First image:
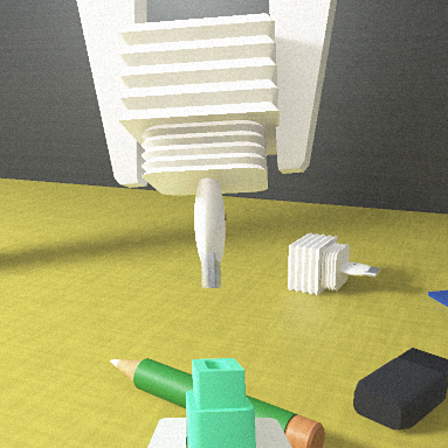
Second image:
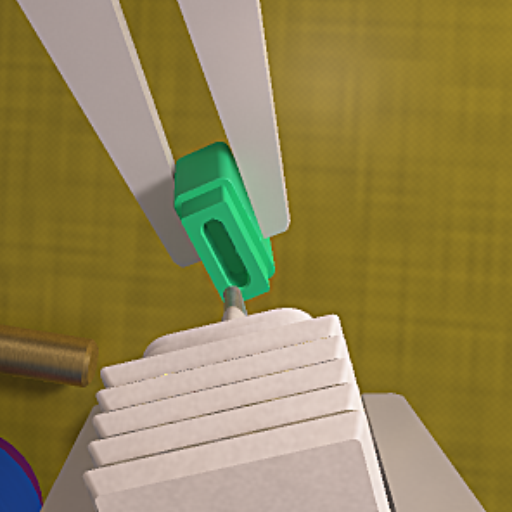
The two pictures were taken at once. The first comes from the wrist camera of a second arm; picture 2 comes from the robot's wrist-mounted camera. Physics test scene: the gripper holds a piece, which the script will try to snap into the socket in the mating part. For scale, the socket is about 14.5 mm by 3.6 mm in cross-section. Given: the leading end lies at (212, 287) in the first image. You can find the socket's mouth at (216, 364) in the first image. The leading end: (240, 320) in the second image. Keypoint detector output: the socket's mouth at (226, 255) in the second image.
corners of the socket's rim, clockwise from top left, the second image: (199, 226), (218, 218), (251, 283), (233, 291)
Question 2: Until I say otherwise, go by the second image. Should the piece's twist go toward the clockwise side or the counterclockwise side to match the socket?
counterclockwise
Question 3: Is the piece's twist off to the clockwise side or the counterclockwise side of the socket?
clockwise
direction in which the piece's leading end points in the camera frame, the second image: [0.00, -0.30, 0.95]
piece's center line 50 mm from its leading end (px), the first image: (205, 59)
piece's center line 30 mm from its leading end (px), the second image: (251, 449)
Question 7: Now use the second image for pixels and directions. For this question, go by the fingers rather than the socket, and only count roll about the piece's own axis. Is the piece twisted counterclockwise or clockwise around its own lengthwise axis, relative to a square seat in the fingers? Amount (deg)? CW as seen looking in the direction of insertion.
counterclockwise, 13°
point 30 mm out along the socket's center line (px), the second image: (232, 356)
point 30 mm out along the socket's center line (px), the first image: (212, 213)
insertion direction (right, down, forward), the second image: [0.00, -0.30, 0.95]
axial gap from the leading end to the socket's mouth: 14.9 mm
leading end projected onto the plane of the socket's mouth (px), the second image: (236, 273)
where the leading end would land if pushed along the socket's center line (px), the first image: (214, 361)
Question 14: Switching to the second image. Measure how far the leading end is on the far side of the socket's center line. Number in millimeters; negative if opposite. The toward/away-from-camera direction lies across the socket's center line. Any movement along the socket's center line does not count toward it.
3.8
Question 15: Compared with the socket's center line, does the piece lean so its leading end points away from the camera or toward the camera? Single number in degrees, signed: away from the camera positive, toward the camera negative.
0
